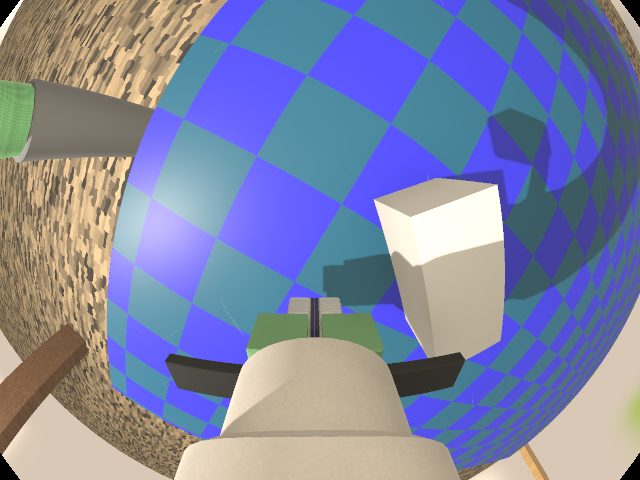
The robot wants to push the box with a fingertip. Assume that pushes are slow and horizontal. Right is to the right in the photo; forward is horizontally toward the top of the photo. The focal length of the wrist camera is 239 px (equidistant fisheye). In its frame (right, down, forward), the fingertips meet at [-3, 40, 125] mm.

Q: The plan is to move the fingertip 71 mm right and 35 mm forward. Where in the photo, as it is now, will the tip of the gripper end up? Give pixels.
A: [445, 251]

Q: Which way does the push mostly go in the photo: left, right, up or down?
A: right

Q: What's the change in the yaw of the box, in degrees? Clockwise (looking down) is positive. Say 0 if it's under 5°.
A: 20

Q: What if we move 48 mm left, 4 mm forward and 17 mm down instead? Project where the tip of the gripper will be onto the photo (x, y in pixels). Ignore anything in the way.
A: [236, 291]

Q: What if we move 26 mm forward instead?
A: [314, 269]

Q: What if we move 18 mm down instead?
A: [314, 296]

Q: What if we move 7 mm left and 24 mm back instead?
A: [302, 346]
